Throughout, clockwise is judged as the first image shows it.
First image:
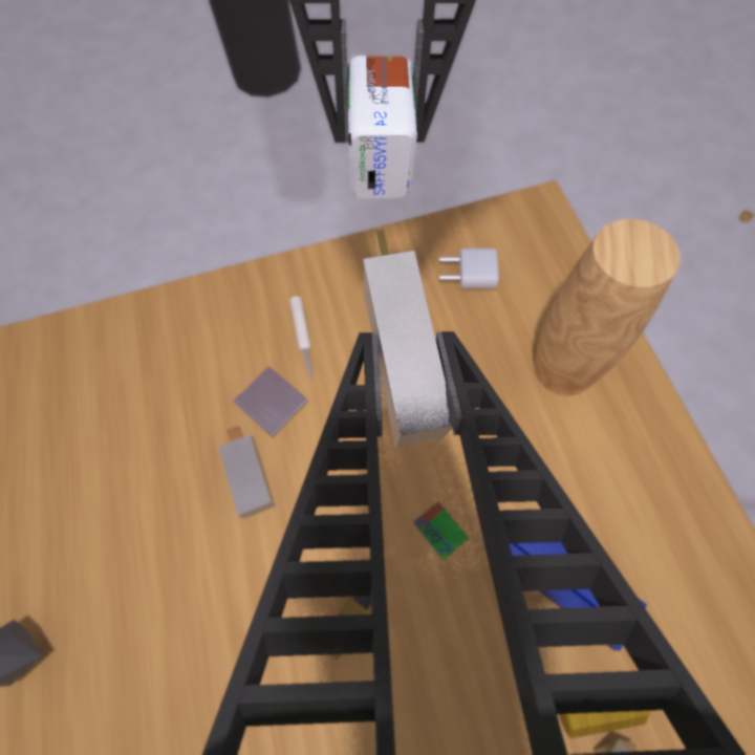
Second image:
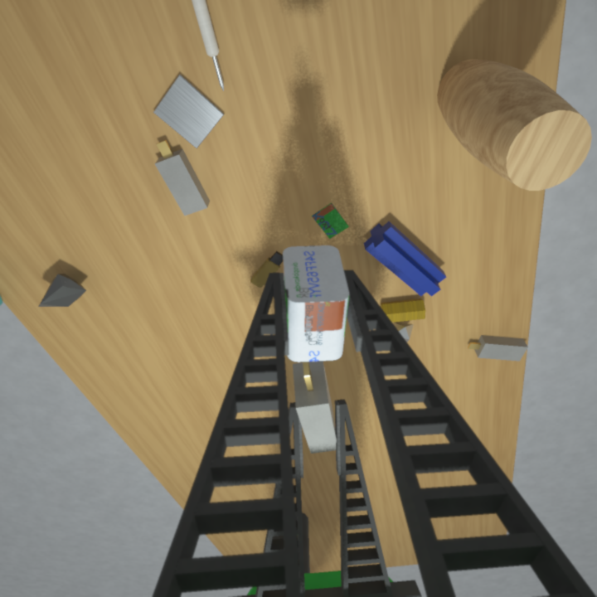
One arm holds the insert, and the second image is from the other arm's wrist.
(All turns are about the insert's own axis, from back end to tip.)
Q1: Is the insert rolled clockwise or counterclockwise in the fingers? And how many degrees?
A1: 0°
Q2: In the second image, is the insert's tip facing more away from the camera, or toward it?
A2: toward
